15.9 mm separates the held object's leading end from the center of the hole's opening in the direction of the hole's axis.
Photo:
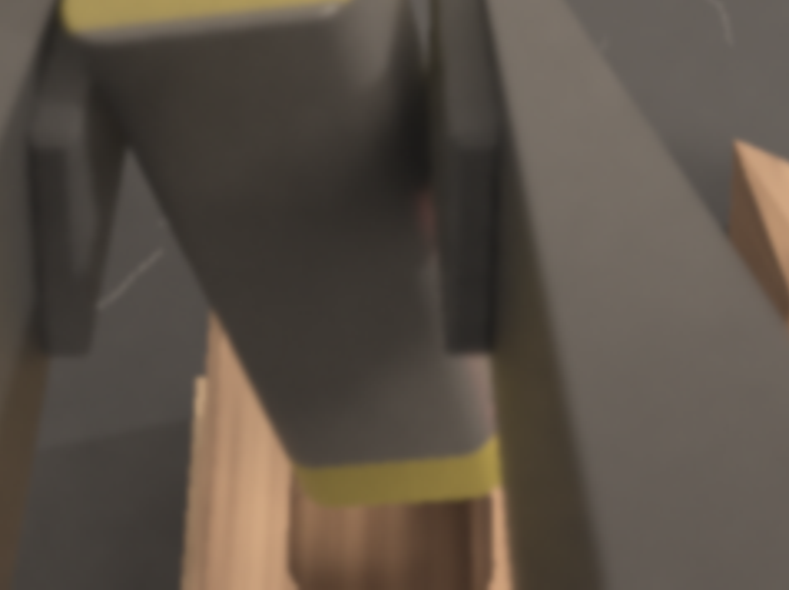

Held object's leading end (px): (402,400)
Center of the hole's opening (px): (391,498)
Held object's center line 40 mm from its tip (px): (278,77)
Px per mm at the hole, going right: 13.3
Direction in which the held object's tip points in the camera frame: [0.20, 0.67, 0.72]
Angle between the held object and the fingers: 65°
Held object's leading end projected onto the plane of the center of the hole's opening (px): (390,486)
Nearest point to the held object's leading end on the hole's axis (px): (403,413)
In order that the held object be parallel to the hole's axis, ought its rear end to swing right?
Yes
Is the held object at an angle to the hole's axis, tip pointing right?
Yes
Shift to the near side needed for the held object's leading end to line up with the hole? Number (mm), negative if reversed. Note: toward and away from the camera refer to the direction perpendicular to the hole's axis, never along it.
0.9
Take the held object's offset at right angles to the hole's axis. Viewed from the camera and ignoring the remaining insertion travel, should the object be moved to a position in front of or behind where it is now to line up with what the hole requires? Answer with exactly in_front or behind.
in_front
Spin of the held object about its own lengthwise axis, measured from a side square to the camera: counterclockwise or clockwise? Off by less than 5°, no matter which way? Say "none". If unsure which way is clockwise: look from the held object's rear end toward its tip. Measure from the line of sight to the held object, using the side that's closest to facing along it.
Clockwise
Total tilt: 13°
